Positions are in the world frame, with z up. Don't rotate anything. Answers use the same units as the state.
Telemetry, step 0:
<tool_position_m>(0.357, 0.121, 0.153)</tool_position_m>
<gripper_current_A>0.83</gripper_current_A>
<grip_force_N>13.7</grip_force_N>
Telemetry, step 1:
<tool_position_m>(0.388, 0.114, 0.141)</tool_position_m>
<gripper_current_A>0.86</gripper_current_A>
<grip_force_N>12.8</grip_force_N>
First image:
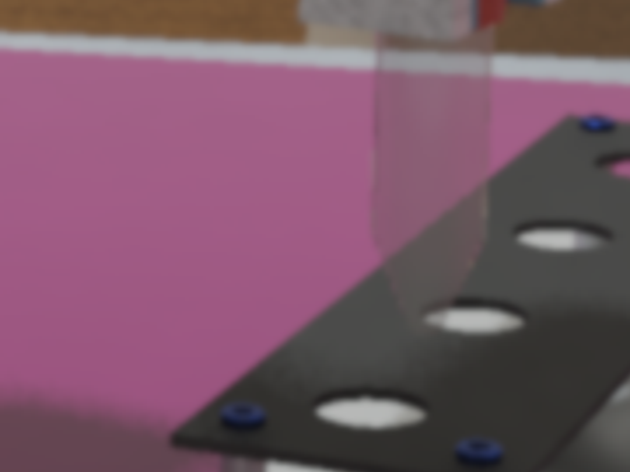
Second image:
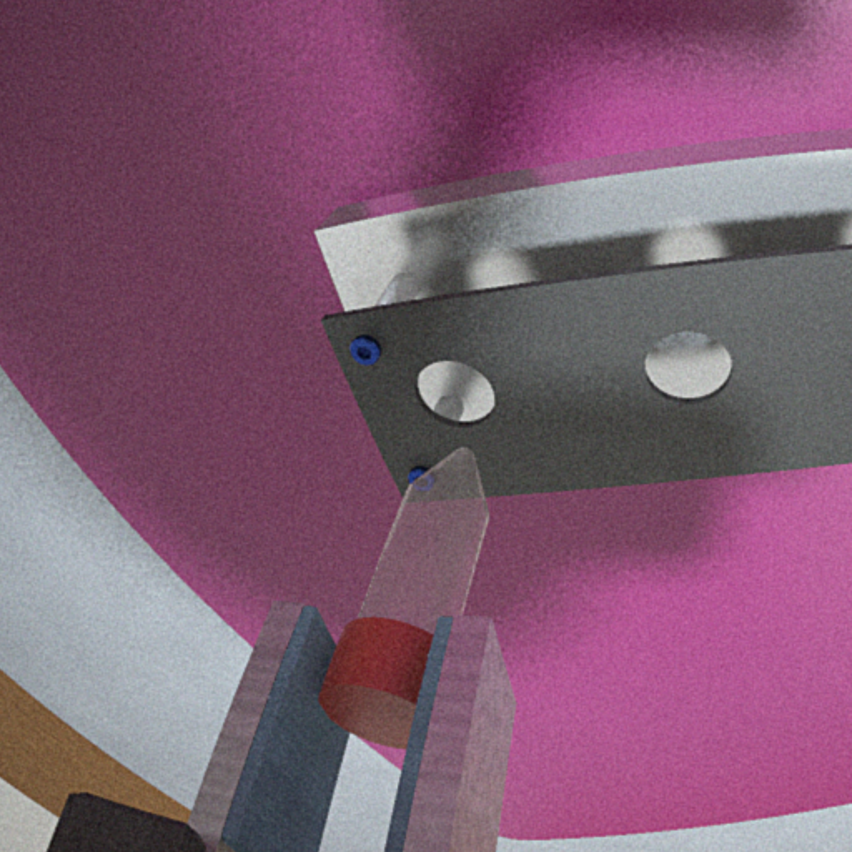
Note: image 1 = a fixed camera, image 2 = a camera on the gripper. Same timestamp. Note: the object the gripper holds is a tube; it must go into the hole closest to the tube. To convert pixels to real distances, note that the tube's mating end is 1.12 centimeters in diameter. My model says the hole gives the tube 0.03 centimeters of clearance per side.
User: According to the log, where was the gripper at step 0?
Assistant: (0.357, 0.121, 0.153)

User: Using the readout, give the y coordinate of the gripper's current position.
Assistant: 0.114

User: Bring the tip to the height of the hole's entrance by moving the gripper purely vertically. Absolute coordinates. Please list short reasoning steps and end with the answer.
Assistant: Now at (0.388, 0.114, 0.141)
Move by (0.000, 0.000, -0.008)
x: 0.388 + 0.000 = 0.388
y: 0.114 + 0.000 = 0.114
z: 0.141 - 0.008 = 0.133
=> (0.388, 0.114, 0.133)

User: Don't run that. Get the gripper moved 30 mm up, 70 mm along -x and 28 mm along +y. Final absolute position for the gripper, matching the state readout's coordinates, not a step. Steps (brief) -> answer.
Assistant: Now at (0.388, 0.114, 0.141)
Move by (-0.070, 0.028, 0.030)
x: 0.388 - 0.070 = 0.318
y: 0.114 + 0.028 = 0.142
z: 0.141 + 0.030 = 0.171
=> (0.318, 0.142, 0.171)
